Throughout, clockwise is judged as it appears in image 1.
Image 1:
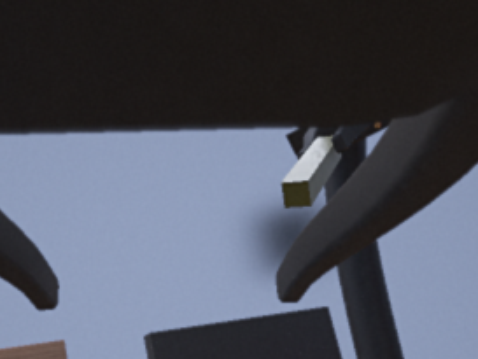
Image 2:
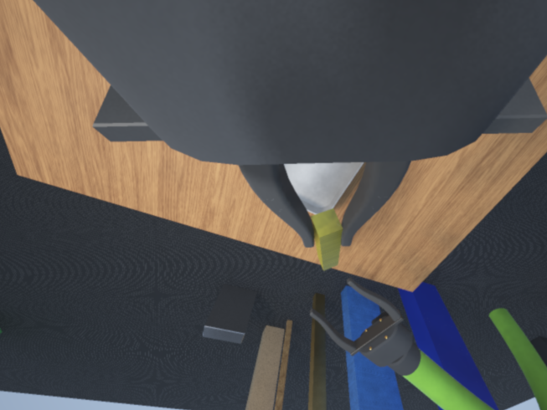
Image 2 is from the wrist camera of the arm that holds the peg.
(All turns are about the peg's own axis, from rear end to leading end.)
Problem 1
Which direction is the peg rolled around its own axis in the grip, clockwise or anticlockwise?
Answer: Clockwise

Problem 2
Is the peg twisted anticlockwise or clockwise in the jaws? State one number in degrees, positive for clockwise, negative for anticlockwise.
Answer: 20

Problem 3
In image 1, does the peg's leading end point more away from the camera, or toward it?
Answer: Toward

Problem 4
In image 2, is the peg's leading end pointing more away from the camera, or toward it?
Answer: Away
